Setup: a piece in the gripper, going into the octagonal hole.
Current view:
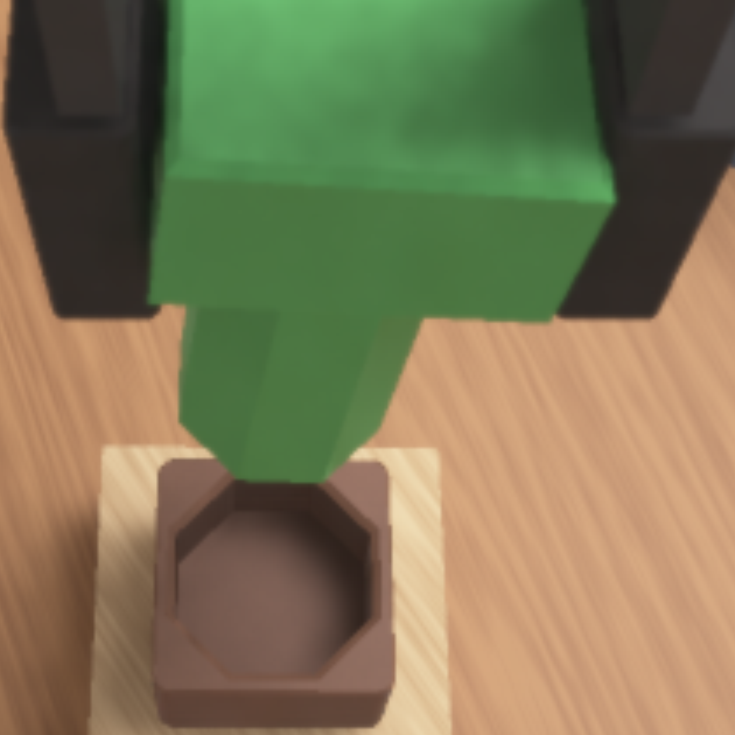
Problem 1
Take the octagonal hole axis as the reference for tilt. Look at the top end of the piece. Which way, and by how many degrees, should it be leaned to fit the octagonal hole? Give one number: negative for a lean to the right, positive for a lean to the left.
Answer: +5°
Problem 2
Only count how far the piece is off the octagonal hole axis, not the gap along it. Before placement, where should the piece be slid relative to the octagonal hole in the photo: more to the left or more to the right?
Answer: It should be slid more to the right.
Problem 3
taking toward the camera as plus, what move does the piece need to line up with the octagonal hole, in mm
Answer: +8 mm
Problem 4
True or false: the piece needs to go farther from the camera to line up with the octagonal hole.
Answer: False
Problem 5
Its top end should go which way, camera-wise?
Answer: Toward the camera.
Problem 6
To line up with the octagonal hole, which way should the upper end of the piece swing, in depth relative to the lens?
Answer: Toward the lens
